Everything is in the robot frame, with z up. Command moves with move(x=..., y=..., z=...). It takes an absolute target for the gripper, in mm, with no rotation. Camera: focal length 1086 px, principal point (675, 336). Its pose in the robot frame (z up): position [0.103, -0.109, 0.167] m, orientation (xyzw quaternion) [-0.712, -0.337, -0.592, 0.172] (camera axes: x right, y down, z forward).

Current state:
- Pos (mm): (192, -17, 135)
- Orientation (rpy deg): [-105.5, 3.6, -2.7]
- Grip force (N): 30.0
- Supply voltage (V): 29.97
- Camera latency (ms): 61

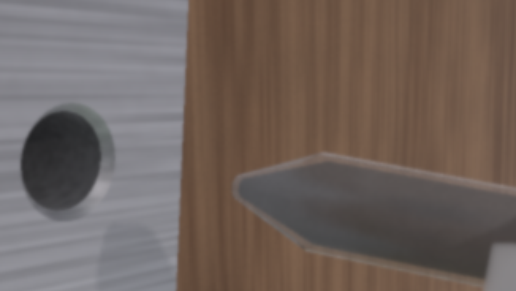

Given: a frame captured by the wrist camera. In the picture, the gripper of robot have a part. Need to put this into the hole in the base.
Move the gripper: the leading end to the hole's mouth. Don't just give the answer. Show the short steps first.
Now at (192, -17, 135)
Move by (-1, -1, -25)
x: 192 - 1 = 191
y: -17 - 1 = -18
z: 135 - 25 = 110
Answer: move(x=191, y=-18, z=110)
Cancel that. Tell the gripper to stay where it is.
move(x=192, y=-17, z=135)
